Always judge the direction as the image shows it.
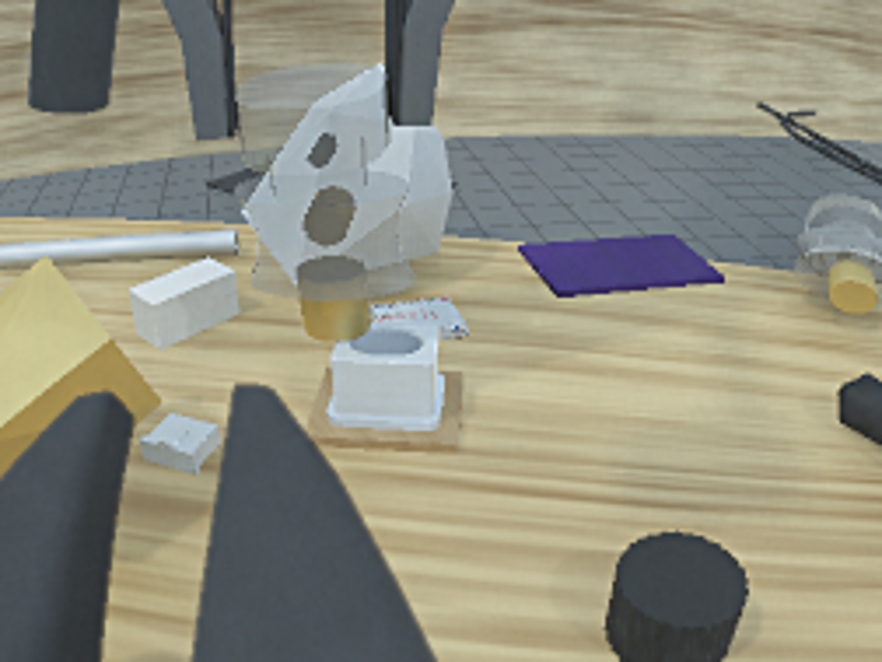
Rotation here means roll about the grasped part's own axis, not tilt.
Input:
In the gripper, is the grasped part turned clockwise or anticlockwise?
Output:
Clockwise
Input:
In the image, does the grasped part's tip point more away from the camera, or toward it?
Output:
Away
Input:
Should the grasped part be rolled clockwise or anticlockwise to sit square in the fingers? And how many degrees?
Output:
Anticlockwise, 17.6 degrees
